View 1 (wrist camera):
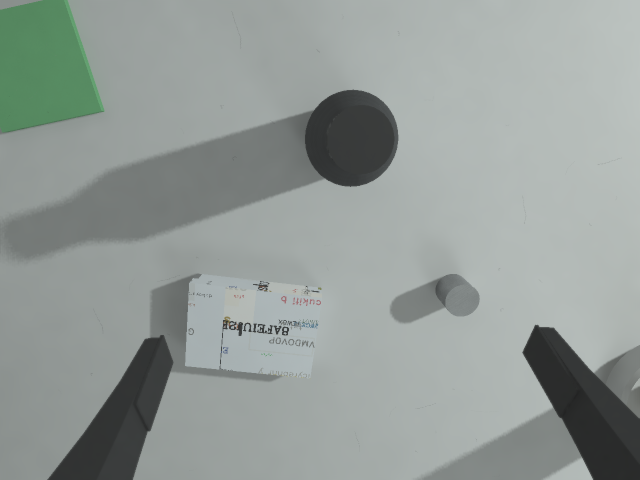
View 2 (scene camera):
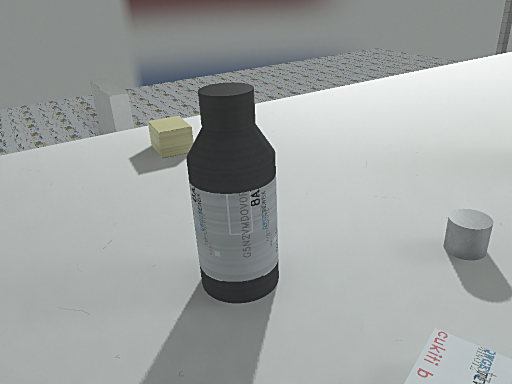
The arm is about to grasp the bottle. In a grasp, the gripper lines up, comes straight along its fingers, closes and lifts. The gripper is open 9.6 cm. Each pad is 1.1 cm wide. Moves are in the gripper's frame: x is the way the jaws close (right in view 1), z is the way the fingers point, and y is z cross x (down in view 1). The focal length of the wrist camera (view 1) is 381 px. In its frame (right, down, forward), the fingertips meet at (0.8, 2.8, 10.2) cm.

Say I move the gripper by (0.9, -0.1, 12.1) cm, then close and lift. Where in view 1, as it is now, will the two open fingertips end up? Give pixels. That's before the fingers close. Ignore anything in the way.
(253, 159) and (435, 156)

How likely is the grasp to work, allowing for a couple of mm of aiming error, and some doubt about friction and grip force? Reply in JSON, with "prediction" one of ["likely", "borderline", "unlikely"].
{"prediction": "likely"}
